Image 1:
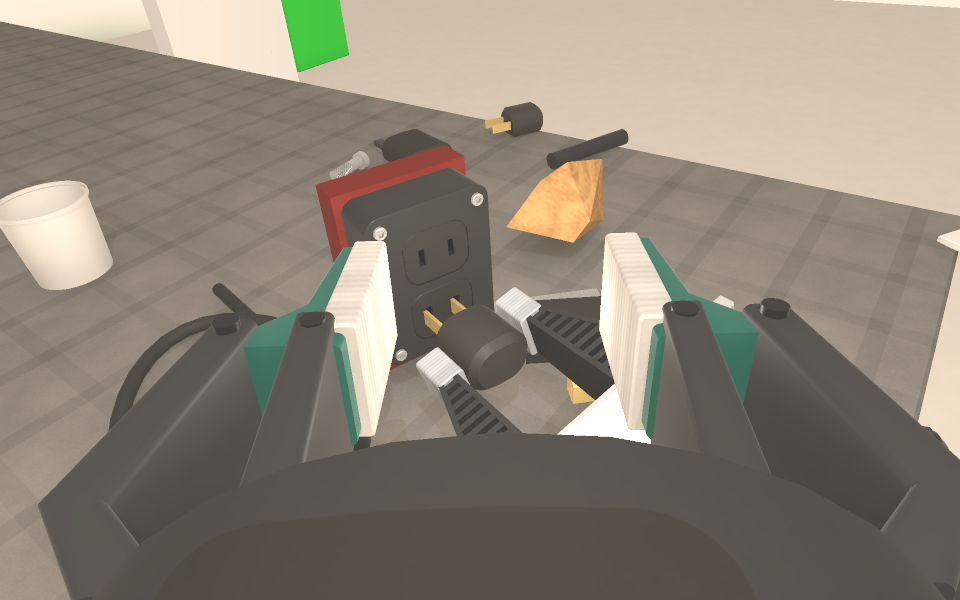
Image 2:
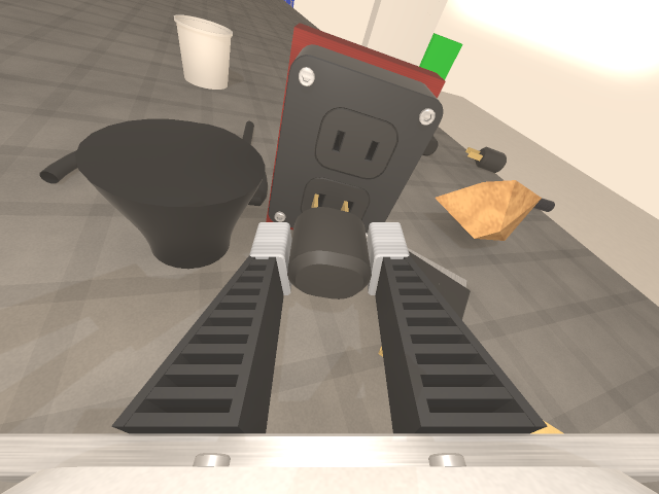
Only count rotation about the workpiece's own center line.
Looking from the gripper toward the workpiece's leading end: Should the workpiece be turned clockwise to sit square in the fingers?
no
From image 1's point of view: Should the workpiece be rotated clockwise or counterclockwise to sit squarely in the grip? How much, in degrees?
counterclockwise, 16 deg
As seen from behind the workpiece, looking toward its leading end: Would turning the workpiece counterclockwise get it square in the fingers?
yes
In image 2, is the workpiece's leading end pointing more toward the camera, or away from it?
away
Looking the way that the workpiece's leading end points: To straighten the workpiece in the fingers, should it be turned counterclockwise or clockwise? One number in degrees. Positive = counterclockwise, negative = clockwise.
16
